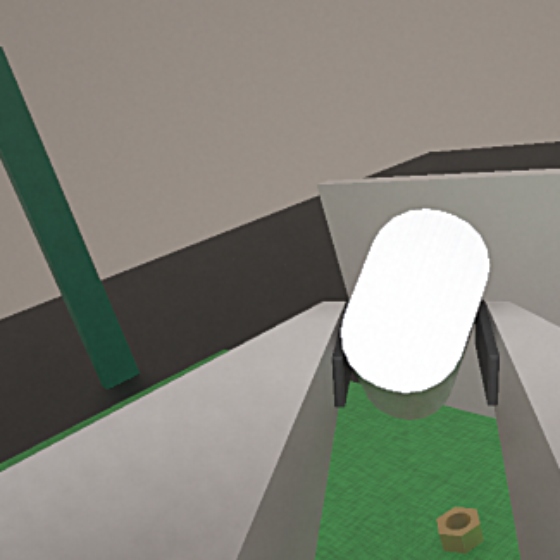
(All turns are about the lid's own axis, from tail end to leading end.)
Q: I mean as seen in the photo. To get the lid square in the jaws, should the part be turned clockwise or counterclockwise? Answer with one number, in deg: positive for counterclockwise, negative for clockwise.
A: +20
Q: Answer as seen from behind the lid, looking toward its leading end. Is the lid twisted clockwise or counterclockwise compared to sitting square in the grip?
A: clockwise
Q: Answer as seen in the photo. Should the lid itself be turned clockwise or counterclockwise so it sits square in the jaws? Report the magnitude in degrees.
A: counterclockwise, 20°
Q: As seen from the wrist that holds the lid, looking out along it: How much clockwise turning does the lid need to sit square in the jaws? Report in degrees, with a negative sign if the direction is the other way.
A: -20
